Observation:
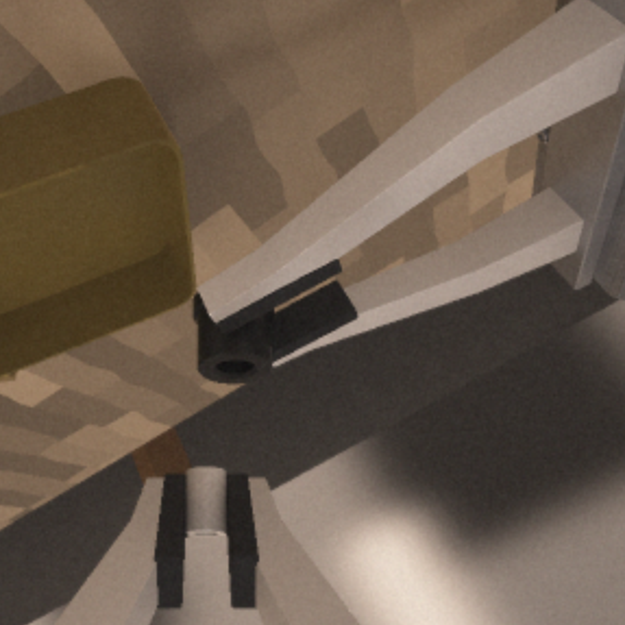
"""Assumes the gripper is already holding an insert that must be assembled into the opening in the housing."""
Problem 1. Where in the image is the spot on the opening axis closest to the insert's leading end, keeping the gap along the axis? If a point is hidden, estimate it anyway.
(237, 471)
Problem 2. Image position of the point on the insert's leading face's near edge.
(205, 466)
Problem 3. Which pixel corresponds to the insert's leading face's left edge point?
(186, 471)
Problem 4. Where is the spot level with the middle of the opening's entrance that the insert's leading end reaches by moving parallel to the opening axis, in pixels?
(205, 370)
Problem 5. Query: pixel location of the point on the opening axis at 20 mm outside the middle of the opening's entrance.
(236, 436)
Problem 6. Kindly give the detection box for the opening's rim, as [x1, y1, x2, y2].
[216, 362, 253, 377]
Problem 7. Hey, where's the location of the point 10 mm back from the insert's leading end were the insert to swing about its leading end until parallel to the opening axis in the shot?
(206, 509)
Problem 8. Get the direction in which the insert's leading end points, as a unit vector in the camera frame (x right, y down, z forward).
[0.01, -0.90, 0.44]
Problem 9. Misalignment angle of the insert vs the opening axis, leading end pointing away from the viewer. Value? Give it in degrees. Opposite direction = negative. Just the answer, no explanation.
-1
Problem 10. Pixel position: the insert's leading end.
(206, 471)
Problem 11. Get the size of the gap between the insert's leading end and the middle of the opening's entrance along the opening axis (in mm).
29.6
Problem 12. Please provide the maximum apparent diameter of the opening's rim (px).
38
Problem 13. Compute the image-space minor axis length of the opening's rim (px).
15
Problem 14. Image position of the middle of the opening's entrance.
(235, 370)
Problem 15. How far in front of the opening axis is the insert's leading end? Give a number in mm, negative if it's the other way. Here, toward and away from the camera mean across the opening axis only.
-0.2
